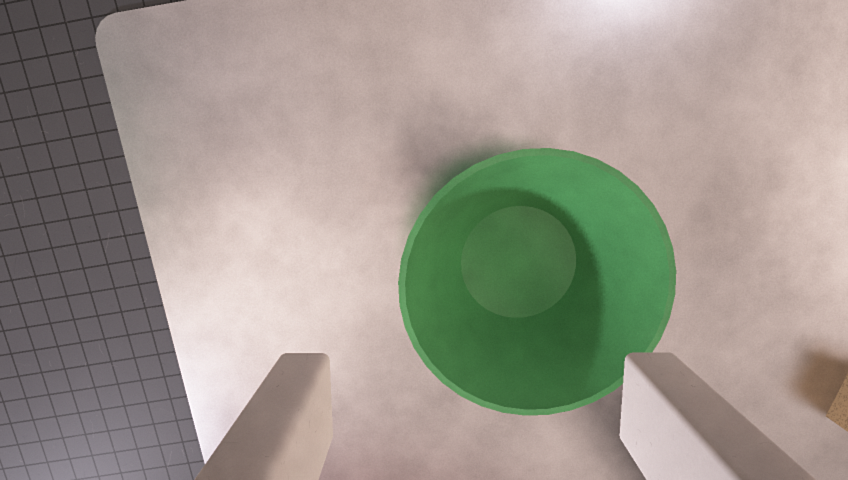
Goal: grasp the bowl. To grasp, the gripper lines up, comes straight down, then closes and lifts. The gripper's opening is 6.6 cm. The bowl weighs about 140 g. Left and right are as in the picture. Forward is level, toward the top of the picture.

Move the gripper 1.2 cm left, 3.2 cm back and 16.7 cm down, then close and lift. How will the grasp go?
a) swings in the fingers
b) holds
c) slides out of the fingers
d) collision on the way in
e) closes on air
a

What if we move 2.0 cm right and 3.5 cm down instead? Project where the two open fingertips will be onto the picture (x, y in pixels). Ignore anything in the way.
(420, 338) and (644, 338)

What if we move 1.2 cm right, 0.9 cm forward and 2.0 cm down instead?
(389, 328) and (640, 327)

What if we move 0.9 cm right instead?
(370, 395) and (658, 395)

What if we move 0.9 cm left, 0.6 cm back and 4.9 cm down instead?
(334, 341) and (538, 340)
